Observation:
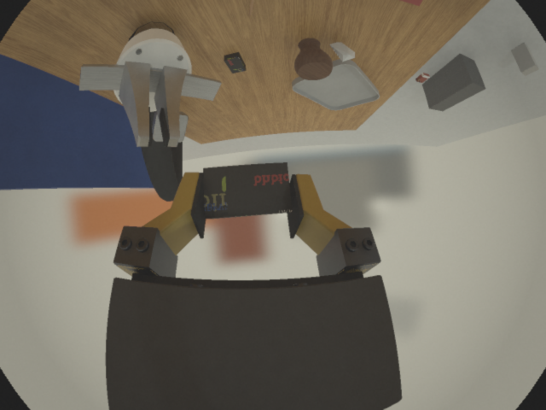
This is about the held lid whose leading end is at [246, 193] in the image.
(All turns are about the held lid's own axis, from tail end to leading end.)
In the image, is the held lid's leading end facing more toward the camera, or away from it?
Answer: away

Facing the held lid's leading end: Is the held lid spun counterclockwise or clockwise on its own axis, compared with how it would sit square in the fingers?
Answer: clockwise
